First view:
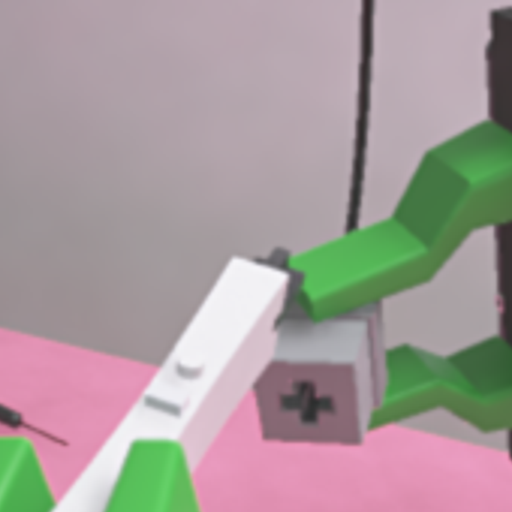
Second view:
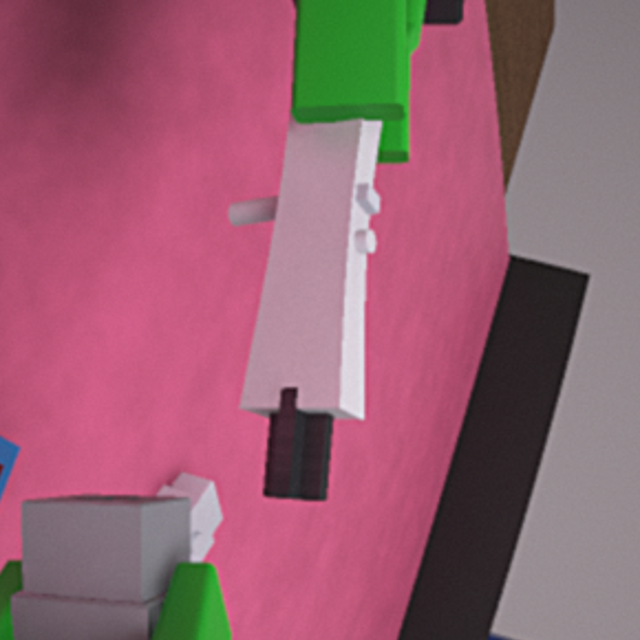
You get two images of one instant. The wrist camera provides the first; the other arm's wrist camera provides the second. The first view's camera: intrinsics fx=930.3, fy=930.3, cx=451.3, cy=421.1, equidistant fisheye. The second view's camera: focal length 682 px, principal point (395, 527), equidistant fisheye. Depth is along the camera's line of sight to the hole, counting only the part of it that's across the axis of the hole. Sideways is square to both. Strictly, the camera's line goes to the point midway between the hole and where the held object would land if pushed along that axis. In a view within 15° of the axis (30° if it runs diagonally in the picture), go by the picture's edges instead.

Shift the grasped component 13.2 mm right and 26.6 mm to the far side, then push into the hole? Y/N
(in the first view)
No. Swing the grasped component's tail end 6 degrees right, pivoting on its leading end. Turn it 16 degrees counterclockwise, as seen from its tail end. Then make that move, and slide it straight in.

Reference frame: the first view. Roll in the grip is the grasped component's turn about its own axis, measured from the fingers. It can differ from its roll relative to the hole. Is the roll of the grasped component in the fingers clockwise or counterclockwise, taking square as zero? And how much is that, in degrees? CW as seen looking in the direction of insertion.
Clockwise, 16 degrees

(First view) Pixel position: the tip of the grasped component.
(280, 270)

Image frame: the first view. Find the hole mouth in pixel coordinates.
(306, 404)

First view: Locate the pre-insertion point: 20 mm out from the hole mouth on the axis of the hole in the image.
(283, 475)

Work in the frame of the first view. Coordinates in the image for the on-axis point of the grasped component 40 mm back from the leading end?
(186, 407)

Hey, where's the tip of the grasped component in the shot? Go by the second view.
(294, 499)

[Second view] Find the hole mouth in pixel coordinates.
(109, 498)

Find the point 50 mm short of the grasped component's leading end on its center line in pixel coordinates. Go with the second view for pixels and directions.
(325, 192)

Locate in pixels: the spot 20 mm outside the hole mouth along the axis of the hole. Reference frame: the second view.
(113, 370)

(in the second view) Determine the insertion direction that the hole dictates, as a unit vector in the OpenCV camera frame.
[-0.04, 1.00, 0.09]

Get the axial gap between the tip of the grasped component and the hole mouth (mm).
0.6 mm

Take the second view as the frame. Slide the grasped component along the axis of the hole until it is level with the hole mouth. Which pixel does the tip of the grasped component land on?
(294, 503)

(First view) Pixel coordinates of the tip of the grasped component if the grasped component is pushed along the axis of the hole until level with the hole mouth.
(280, 268)

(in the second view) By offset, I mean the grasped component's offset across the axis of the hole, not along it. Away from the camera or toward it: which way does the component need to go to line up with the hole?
away

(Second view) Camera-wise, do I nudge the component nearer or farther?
farther
